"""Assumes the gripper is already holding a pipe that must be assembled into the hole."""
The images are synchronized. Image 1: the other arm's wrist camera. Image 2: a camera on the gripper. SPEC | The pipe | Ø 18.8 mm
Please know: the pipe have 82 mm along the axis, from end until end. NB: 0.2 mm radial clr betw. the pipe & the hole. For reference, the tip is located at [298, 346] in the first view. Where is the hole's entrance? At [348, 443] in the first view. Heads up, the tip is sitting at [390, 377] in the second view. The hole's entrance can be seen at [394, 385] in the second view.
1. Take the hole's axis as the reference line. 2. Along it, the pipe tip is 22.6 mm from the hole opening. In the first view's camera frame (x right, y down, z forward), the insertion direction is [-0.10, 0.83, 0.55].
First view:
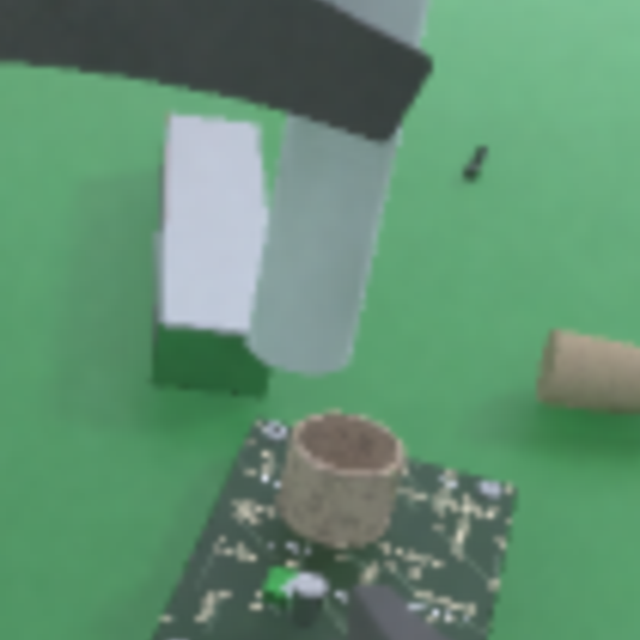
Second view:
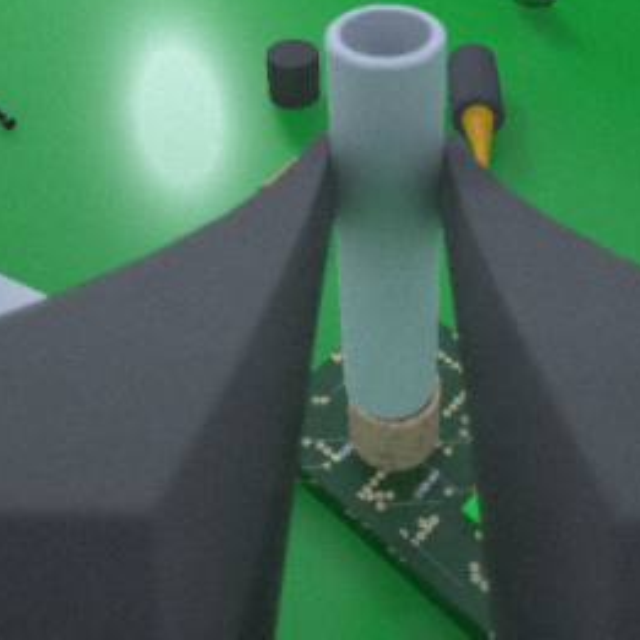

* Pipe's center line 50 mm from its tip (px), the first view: [352, 81]
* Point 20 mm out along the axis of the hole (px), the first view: [370, 353]
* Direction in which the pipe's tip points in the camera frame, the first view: [-0.10, 0.84, 0.54]
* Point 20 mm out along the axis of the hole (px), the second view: [395, 328]
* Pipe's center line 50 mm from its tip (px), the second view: [387, 191]
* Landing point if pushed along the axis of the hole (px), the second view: [389, 444]
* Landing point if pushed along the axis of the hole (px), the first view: [277, 450]
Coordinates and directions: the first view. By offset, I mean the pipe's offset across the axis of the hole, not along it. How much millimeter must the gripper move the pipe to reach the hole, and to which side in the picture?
12.7 mm to the right
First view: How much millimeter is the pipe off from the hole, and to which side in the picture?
12.7 mm to the left
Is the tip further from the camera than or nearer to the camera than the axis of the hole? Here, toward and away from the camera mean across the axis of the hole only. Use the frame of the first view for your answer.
Nearer
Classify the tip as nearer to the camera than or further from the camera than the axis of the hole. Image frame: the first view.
Nearer
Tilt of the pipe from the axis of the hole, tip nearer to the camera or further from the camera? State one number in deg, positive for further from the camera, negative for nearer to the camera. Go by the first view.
-1
